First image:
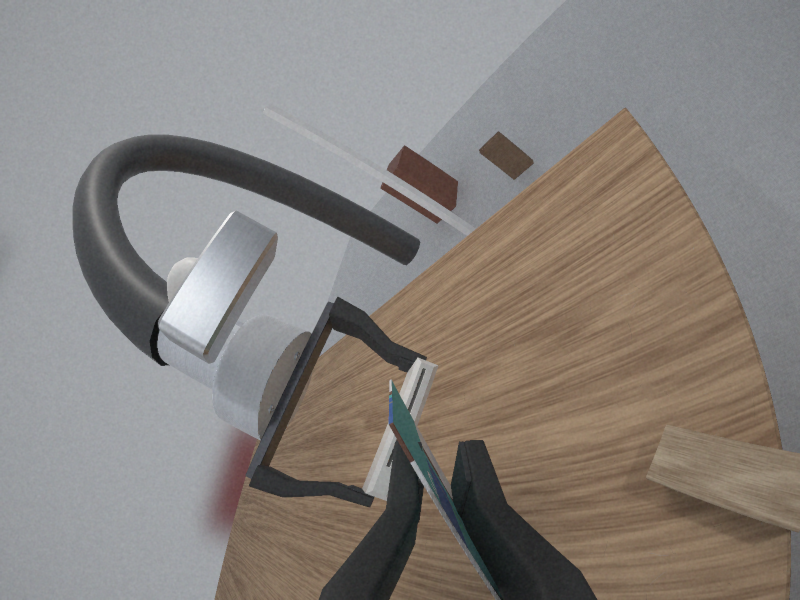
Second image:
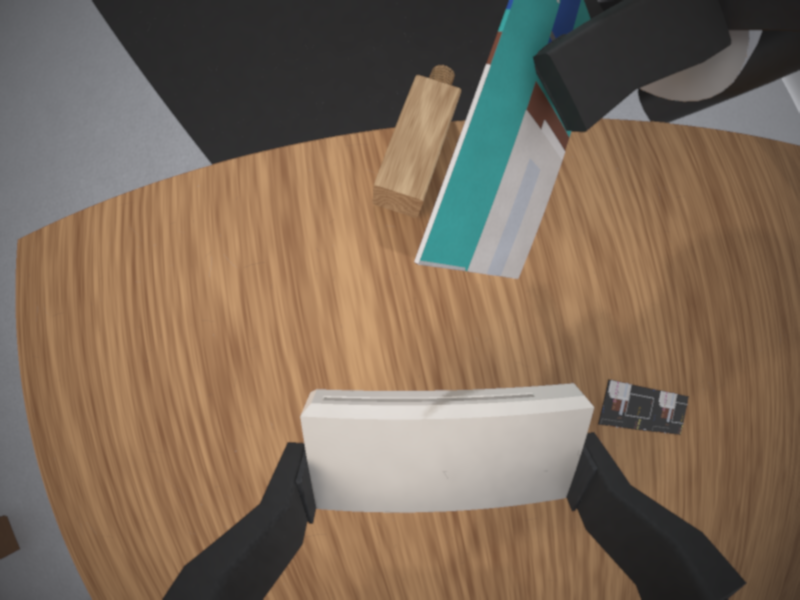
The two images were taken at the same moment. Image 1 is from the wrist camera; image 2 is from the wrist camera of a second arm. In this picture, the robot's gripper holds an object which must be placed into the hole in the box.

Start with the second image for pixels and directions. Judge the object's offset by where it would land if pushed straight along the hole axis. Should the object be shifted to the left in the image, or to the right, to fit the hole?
It should be shifted to the left.

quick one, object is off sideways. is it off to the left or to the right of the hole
to the right

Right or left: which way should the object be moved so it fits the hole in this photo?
left

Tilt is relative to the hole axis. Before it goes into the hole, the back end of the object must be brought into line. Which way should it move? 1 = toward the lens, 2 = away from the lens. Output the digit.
1

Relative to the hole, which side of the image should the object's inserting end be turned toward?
Right

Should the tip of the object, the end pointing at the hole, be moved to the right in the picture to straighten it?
Yes

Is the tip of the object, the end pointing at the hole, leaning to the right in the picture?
No

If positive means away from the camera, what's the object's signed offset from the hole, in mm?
+6.6 mm
